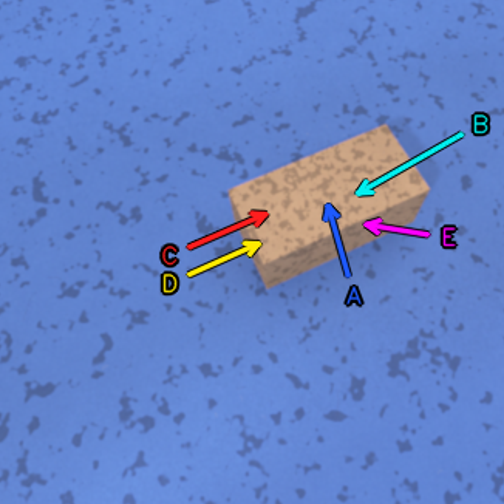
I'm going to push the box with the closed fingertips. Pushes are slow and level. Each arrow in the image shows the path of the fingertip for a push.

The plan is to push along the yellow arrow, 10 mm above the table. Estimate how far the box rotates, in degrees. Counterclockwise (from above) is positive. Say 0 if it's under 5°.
0
